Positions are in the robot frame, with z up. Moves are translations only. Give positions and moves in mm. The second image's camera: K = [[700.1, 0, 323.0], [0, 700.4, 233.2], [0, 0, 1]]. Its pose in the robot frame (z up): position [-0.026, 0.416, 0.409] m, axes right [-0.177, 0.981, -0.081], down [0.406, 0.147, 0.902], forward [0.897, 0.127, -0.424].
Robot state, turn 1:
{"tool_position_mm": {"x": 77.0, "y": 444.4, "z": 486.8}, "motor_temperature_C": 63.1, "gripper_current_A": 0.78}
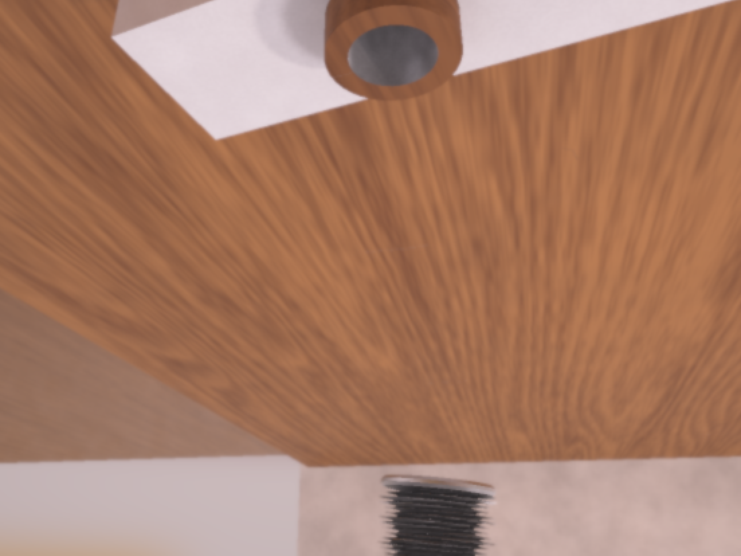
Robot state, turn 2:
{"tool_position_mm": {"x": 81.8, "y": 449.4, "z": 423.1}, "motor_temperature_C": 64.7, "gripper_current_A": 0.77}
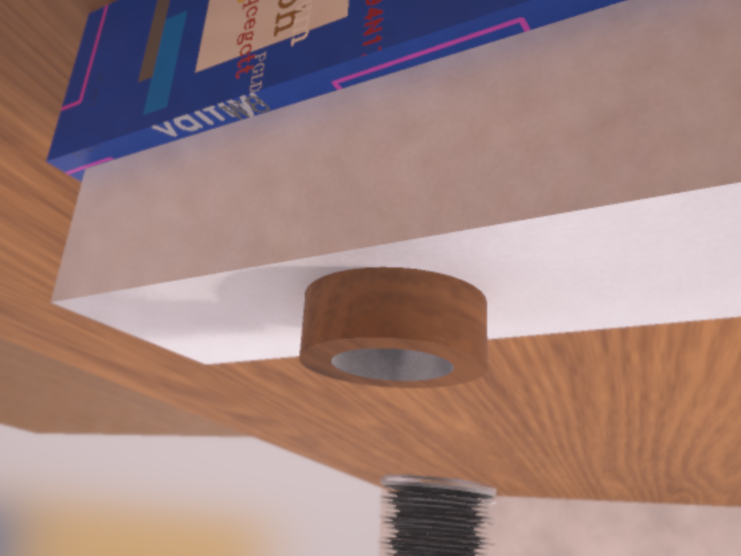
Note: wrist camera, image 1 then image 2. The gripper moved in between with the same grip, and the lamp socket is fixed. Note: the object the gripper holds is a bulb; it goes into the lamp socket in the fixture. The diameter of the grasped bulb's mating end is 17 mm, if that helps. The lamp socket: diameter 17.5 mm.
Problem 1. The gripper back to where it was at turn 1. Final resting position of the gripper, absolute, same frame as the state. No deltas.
{"x": 77.0, "y": 444.4, "z": 486.8}

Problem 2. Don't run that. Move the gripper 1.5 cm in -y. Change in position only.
{"x": 0.0, "y": -15.0, "z": 0.0}
